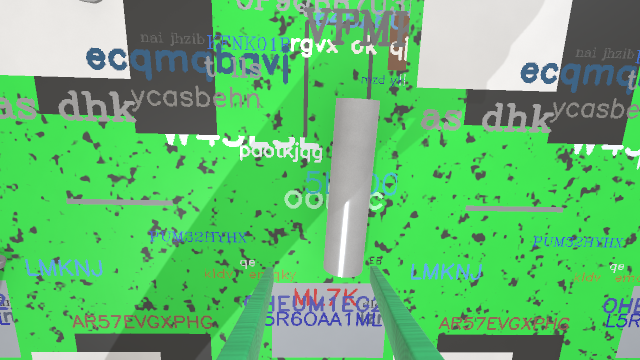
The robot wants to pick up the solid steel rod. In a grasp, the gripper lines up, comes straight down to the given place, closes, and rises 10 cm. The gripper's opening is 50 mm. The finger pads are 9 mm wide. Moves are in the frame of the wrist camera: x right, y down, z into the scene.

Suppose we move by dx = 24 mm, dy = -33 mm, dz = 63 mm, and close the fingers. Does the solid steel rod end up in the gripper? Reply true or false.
false
